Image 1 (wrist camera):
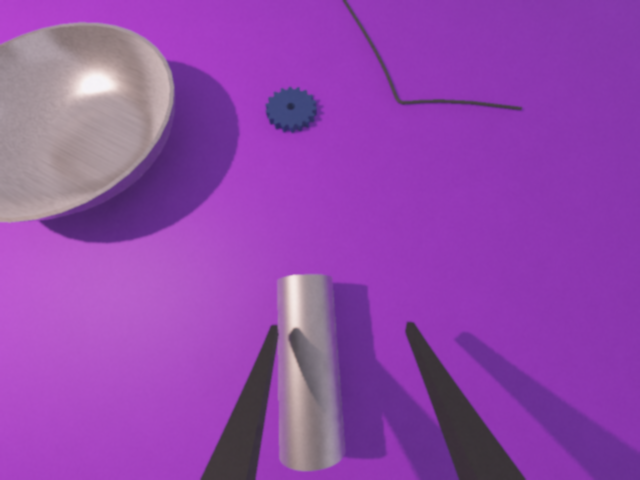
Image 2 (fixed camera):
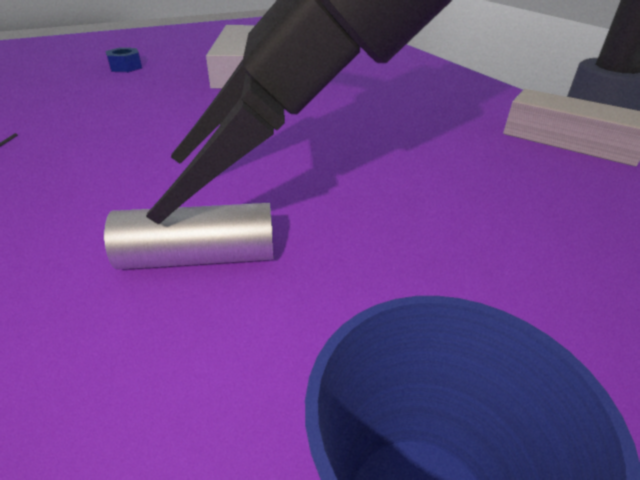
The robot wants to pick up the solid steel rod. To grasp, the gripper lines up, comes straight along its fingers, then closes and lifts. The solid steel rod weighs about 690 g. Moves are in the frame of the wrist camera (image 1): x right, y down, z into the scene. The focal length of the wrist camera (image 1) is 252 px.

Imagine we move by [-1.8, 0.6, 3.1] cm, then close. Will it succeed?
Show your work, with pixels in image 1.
Open fingertips: [258, 321] and [360, 318]
Their height above the table: 0.9 cm
Way in: clear.
The fingers overlap it by 4.0 cm from their tips.
Width at the pads: 3.4 cm
Once gripped, the pads press on it head-on.
Weight: about 690 g
Center of mass: [308, 357]
The pads can hold that.
Answer: Yes
